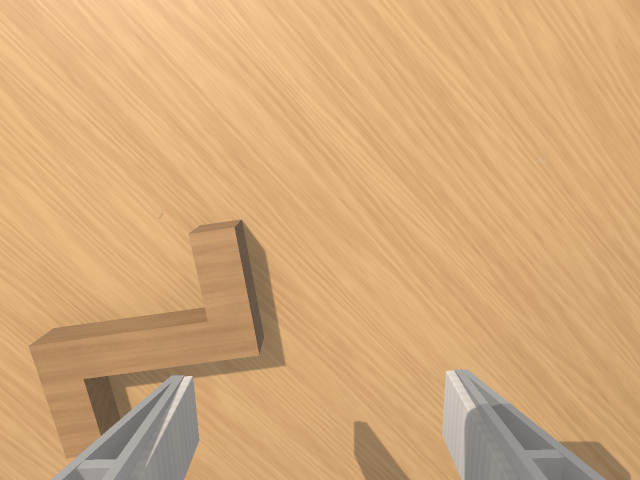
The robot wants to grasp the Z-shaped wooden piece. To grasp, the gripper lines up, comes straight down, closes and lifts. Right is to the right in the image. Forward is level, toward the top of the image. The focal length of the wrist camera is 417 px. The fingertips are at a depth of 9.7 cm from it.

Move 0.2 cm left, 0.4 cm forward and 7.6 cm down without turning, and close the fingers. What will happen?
A finger hits the Z-shaped wooden piece on the way in.

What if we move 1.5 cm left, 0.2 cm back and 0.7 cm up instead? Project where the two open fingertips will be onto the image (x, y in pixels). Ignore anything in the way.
[116, 436] and [381, 430]

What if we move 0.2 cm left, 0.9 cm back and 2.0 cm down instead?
[212, 390] and [413, 386]
